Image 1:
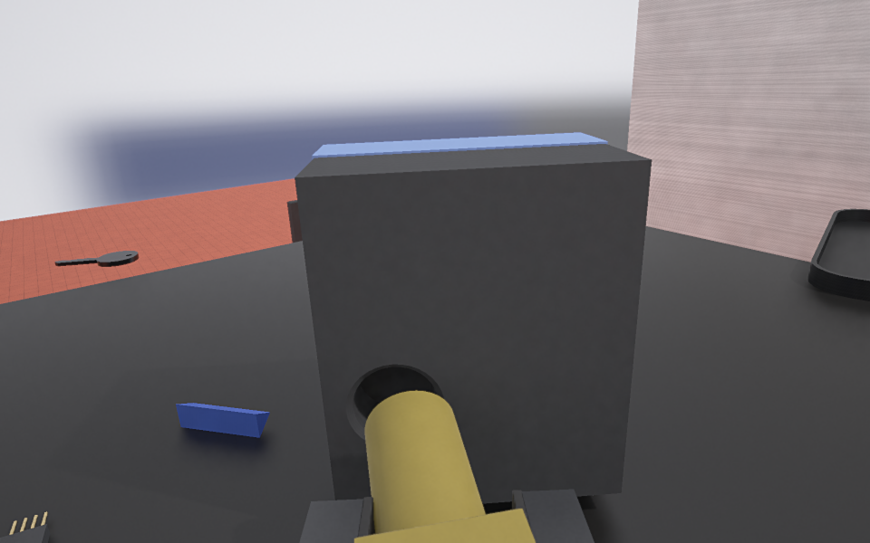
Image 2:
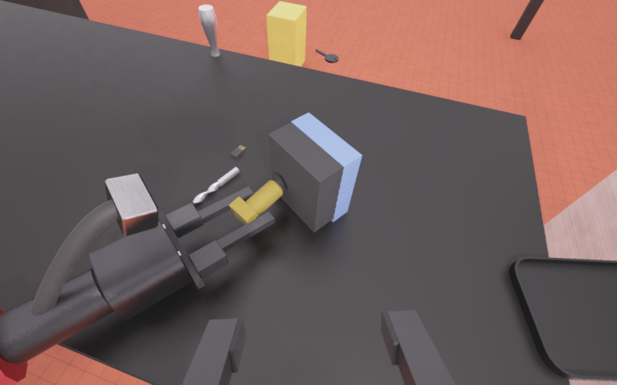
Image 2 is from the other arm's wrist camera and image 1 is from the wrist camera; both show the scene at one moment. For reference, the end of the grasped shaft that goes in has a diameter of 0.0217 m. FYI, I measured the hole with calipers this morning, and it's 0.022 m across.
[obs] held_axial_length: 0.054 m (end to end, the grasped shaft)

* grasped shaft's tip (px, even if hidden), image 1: [409, 421]
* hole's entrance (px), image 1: [395, 407]
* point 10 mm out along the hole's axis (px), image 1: [395, 431]
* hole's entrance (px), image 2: [280, 182]
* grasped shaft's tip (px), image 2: [277, 186]
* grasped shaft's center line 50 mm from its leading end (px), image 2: [243, 216]
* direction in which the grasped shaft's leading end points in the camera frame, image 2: [0.68, -0.65, 0.34]
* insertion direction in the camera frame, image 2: [0.77, -0.50, 0.41]
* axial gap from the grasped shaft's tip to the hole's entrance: 7 mm
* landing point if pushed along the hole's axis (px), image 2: [282, 183]
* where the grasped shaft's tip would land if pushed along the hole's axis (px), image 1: [408, 403]
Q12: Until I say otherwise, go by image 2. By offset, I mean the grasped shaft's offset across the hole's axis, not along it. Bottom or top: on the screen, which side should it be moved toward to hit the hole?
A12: top
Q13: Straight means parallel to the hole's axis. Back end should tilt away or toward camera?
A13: toward
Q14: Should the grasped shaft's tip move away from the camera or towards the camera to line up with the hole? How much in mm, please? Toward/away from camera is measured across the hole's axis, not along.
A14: away, 3 mm
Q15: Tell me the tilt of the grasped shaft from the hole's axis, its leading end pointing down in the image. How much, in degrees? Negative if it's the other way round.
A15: -10
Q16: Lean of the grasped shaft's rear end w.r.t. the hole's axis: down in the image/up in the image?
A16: down
